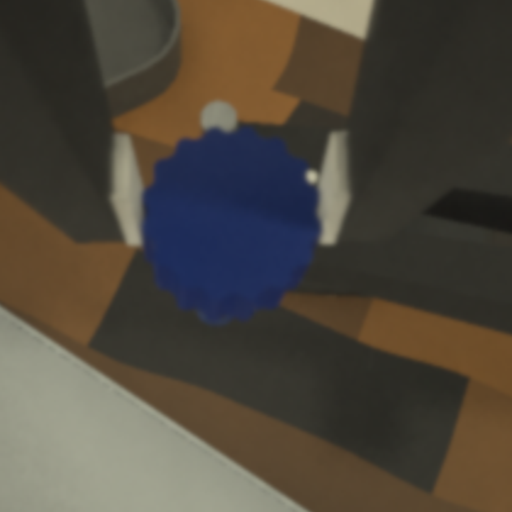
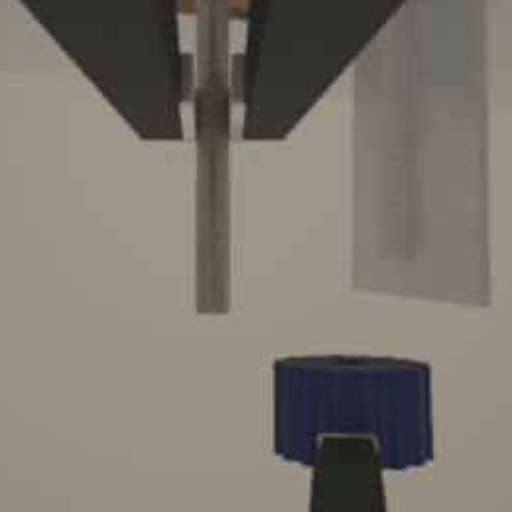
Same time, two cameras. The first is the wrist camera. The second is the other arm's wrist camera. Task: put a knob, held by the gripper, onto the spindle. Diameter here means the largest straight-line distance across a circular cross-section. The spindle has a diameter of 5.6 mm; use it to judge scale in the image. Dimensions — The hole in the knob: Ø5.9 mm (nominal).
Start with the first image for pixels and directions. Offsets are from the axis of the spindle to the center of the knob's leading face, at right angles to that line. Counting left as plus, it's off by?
-1.7 mm
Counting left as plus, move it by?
1.7 mm
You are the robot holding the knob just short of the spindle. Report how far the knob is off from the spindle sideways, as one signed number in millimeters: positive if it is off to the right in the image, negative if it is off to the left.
+1.7 mm
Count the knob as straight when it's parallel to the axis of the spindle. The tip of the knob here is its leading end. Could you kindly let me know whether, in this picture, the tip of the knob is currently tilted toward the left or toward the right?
The tip is tilted toward the left.
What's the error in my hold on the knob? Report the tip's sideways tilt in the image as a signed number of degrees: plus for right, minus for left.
-2°
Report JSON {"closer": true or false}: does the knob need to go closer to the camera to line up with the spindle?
{"closer": false}
